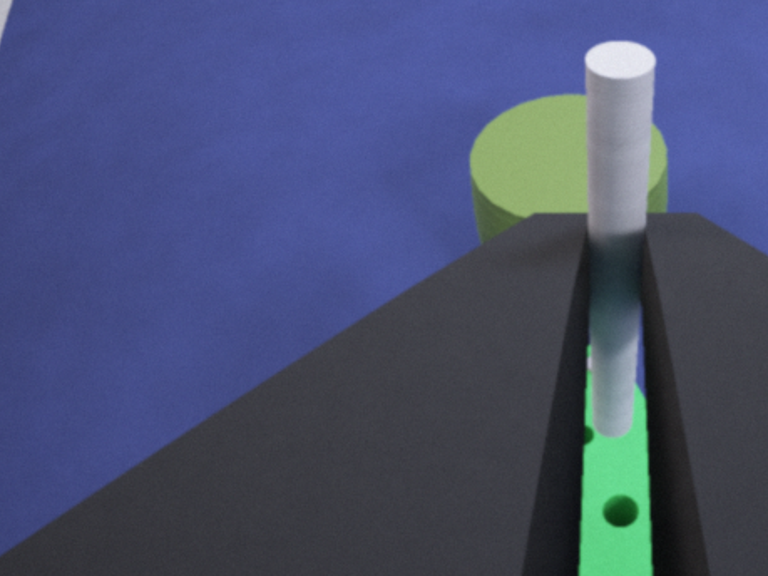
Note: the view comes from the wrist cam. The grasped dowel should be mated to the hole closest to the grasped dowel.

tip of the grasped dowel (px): x=612, y=420
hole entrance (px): x=620, y=511
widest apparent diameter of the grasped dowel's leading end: 40 px
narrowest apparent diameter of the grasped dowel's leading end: 34 px
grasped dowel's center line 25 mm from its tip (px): x=614, y=324
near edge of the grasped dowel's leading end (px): x=612, y=438
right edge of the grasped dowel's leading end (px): x=632, y=420
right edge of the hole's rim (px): x=639, y=511
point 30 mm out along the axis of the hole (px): x=621, y=438
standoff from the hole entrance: 27 mm
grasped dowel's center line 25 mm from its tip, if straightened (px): x=611, y=326
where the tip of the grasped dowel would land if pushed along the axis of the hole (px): x=612, y=488
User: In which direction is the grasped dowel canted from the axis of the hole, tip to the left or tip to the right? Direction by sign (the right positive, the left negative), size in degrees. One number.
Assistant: -0.8
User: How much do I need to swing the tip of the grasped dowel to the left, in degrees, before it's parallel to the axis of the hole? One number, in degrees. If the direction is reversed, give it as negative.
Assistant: -0.8
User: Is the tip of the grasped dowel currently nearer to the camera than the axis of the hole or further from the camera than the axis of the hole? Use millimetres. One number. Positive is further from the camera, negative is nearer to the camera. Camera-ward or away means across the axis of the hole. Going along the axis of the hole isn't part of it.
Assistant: 5
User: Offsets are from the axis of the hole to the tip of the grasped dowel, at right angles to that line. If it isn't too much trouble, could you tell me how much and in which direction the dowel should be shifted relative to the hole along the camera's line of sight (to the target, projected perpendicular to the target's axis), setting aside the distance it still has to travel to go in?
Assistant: 5 mm toward the camera
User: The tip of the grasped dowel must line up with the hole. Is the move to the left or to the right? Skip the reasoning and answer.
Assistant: right
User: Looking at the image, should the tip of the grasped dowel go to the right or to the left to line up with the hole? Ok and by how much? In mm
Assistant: 1 mm right
